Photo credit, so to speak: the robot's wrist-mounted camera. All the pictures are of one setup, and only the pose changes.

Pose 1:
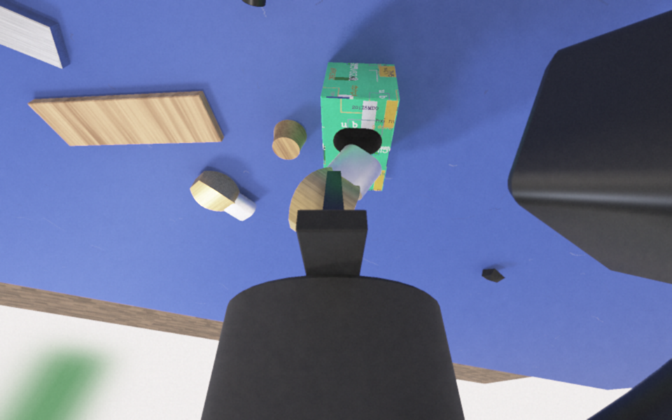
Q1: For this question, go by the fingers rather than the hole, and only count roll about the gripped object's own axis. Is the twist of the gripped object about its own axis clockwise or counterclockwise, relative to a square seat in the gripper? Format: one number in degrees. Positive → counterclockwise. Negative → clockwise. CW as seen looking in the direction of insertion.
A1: -11.6

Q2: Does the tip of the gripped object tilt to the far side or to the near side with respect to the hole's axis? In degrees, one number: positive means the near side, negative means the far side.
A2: 11.0
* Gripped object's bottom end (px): (363, 159)

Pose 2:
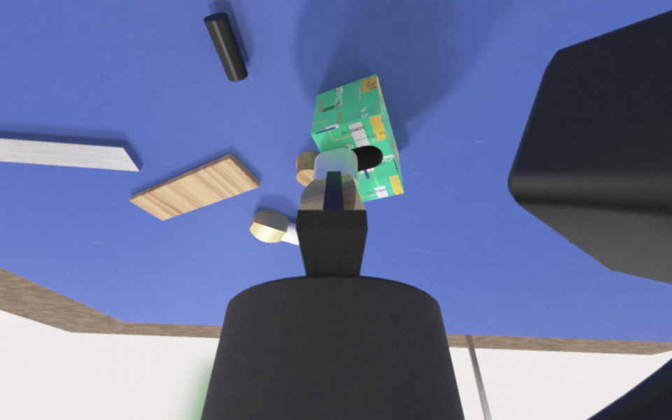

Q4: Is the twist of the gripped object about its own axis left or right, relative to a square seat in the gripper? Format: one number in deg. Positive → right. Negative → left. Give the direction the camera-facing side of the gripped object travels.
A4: -17.7

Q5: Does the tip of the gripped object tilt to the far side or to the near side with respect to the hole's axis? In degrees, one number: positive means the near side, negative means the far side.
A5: 2.6
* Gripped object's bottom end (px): (335, 159)

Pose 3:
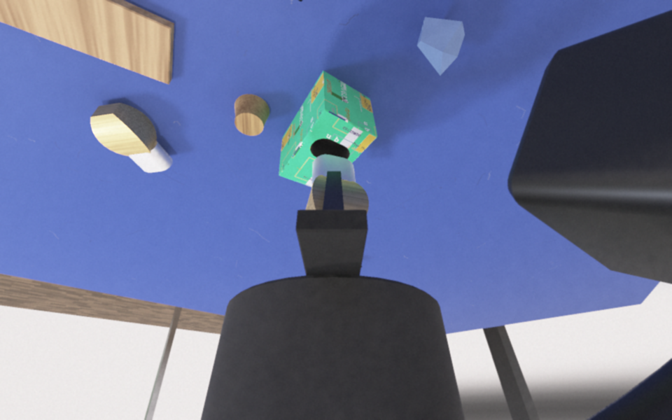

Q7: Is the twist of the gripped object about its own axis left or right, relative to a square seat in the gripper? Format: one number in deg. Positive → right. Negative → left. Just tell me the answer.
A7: 16.1

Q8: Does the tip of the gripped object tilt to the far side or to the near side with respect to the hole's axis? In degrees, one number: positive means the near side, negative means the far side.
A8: -9.4
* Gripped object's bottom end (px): (333, 166)

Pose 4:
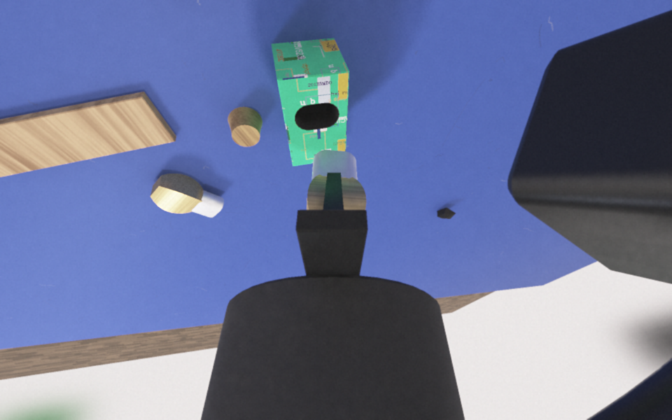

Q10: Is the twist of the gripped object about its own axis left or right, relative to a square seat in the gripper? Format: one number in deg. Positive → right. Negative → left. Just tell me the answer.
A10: 6.8

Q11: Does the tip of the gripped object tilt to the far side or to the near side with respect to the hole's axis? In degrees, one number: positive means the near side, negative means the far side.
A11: -3.4
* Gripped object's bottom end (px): (334, 160)

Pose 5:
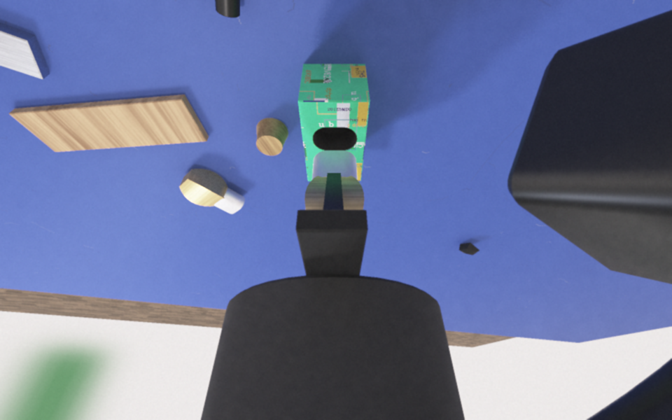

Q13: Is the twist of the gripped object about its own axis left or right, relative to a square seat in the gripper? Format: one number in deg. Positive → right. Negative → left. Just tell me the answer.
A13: 0.0

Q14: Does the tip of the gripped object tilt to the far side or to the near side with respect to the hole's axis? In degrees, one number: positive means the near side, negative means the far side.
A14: 0.0
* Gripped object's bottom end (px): (334, 160)

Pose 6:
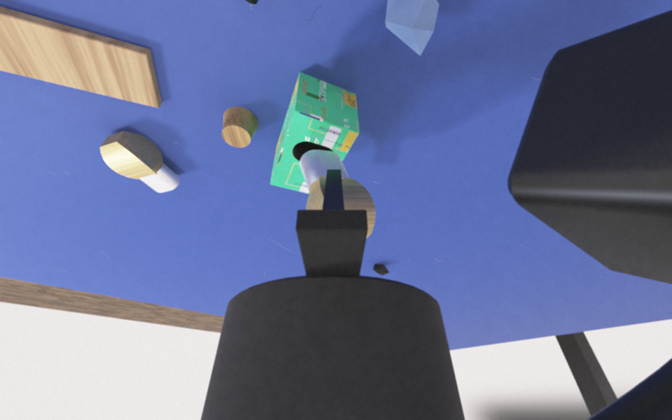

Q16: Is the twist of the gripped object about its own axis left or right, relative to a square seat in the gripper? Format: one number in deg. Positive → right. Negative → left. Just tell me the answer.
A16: 24.3

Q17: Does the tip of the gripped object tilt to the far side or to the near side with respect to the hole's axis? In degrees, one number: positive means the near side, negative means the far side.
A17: 2.8
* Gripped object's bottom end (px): (319, 159)

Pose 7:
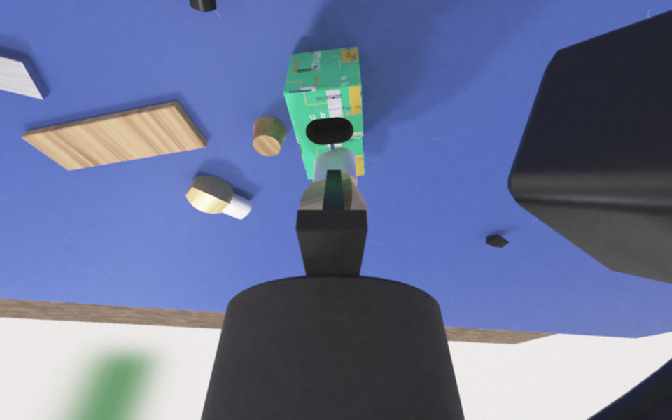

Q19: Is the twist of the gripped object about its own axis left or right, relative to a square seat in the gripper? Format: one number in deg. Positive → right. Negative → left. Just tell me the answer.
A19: -25.2

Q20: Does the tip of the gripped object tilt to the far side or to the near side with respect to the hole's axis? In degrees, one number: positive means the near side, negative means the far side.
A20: 0.3
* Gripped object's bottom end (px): (334, 159)
